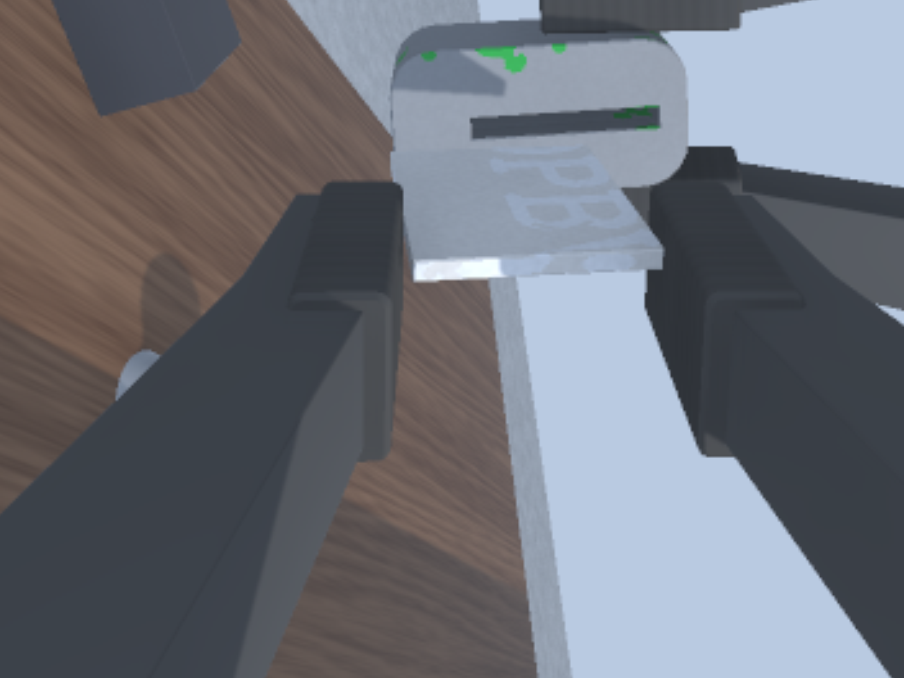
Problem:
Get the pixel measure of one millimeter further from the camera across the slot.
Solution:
7.3

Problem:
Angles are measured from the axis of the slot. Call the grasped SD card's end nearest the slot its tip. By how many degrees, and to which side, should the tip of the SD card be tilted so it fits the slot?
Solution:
6° to the right

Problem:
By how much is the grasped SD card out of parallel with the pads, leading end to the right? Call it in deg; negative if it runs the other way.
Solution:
-6

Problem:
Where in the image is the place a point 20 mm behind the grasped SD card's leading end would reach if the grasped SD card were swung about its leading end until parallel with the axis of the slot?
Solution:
[497, 219]

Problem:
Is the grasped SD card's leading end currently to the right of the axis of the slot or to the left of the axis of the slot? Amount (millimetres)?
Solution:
10.1 mm left

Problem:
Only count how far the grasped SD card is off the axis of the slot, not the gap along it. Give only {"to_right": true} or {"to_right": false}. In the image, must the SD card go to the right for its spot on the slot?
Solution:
{"to_right": true}

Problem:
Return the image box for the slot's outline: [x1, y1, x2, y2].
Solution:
[470, 106, 659, 139]

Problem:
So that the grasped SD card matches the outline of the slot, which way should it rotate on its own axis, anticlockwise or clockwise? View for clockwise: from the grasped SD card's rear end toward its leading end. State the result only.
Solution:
anticlockwise

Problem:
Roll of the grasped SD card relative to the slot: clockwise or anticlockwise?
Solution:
clockwise

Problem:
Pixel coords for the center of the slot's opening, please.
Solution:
[565, 122]

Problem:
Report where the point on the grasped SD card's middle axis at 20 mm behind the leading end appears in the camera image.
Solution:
[518, 217]

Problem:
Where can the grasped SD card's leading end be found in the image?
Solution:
[490, 156]

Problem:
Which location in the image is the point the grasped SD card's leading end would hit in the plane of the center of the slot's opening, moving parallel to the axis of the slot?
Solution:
[486, 127]
